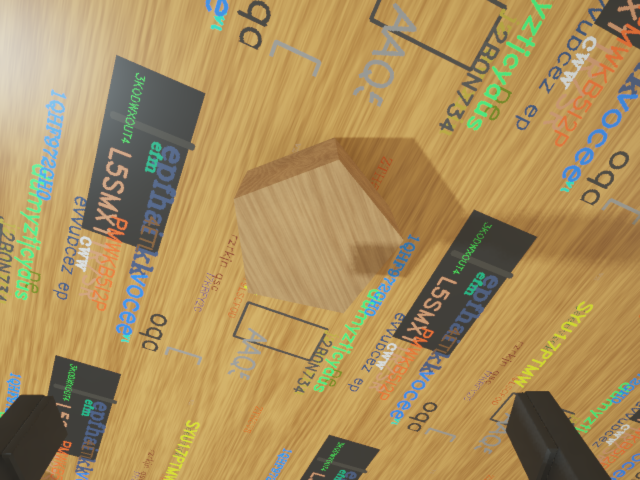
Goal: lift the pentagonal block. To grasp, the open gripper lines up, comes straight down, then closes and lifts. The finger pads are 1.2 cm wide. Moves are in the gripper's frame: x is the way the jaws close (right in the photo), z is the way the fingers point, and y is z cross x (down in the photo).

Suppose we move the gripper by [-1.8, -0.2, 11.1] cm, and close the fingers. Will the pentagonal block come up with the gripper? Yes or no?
No

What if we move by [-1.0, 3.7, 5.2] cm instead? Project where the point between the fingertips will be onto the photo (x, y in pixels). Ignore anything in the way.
[271, 370]

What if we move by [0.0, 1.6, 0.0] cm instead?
[289, 458]
